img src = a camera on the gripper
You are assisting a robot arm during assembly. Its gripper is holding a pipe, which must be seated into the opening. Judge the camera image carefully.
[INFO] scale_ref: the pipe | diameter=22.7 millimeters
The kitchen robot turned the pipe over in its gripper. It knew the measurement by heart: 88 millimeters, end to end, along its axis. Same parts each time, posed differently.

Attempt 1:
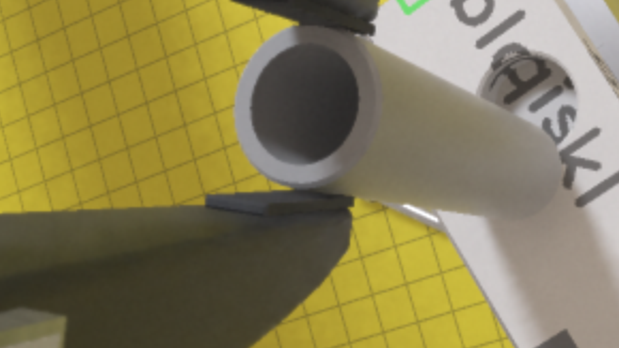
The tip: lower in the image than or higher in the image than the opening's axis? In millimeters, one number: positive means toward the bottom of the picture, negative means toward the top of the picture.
14.8

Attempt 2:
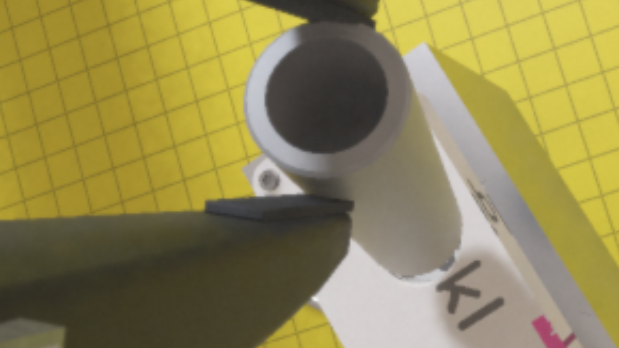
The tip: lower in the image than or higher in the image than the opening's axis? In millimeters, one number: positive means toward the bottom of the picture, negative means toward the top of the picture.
-2.9

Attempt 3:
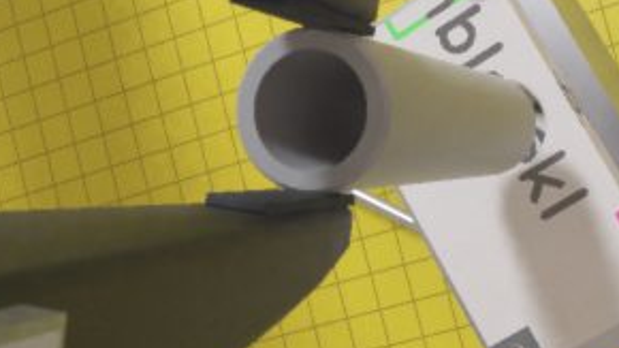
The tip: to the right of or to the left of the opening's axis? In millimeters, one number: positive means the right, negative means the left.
3.5

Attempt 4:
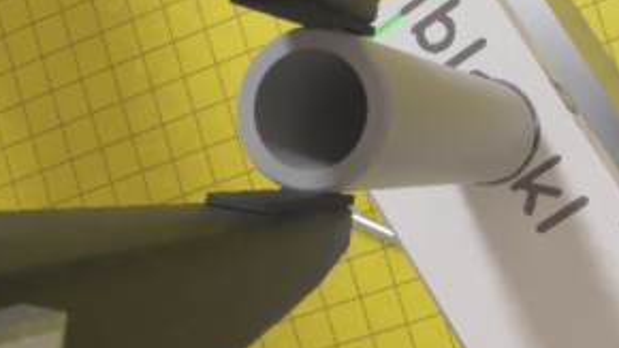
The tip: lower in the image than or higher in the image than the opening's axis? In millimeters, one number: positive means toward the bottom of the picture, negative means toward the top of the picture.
0.0

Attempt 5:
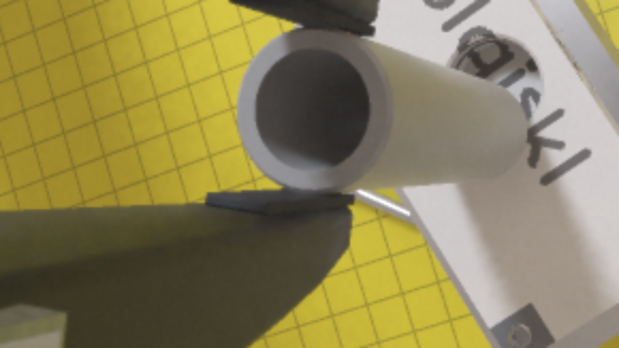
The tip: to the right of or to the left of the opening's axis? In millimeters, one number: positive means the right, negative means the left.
-1.8
